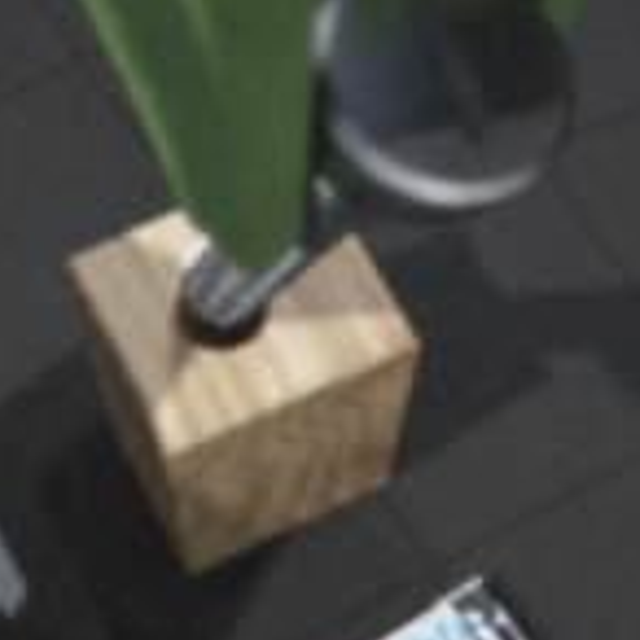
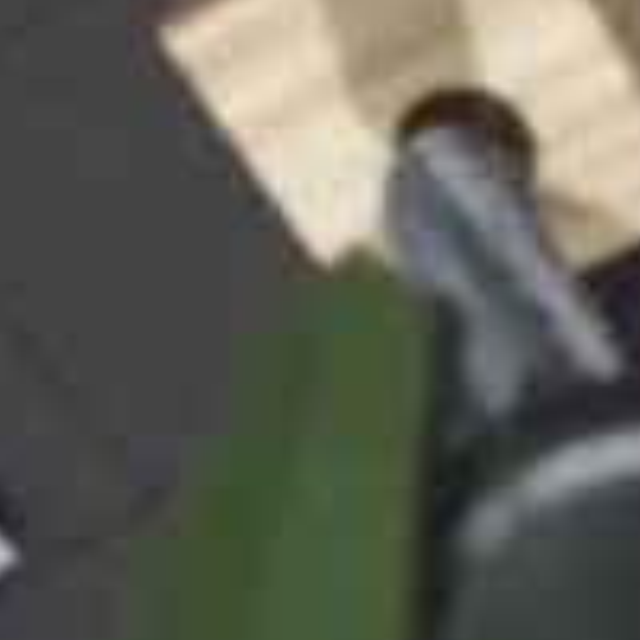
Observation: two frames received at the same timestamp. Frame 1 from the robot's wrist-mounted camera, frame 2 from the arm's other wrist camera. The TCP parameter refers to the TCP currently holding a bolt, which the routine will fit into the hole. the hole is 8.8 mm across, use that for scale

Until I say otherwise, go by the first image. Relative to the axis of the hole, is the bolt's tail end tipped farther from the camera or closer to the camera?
closer
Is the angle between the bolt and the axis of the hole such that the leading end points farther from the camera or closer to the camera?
farther
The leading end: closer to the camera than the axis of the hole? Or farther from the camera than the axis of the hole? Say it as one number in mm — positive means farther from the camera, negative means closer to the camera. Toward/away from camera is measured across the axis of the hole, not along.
0
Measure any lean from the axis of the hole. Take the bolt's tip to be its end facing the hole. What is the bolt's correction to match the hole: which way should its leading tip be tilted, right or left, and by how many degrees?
Right, 13 degrees
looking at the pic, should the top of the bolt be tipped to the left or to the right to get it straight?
left
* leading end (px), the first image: (223, 281)
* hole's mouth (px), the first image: (221, 309)
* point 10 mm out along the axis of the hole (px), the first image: (219, 258)
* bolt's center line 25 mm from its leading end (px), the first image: (297, 209)
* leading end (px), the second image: (448, 194)
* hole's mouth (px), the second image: (464, 152)
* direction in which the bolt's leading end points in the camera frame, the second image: [-0.20, -0.12, 0.97]
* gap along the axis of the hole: 5 mm
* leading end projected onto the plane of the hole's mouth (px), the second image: (459, 148)
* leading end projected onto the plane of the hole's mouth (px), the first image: (224, 307)
